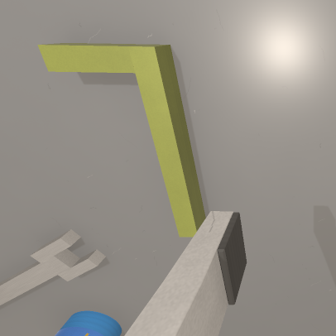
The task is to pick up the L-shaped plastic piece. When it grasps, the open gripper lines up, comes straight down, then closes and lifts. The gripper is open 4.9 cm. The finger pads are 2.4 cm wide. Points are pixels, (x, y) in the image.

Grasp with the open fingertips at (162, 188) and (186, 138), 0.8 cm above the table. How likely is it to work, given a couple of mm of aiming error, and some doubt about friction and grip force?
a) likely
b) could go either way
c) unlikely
c
